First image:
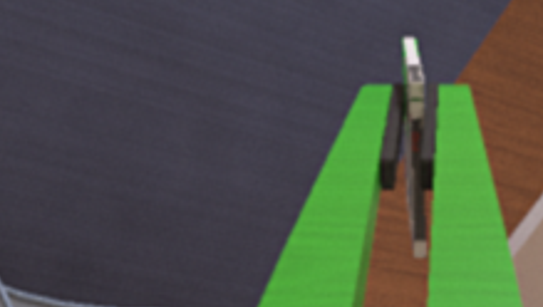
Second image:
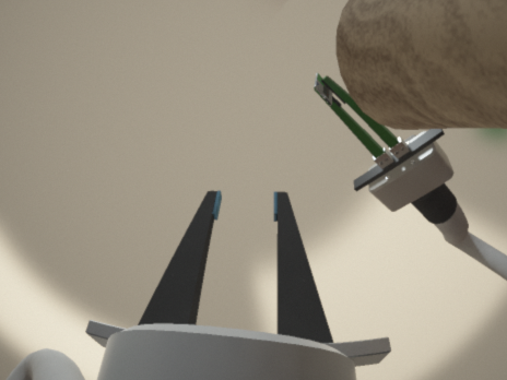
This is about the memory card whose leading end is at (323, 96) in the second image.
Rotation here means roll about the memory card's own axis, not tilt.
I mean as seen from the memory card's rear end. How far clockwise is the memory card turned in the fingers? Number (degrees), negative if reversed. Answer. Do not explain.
-6
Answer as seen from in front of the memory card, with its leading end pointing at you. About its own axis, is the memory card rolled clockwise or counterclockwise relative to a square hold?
Clockwise
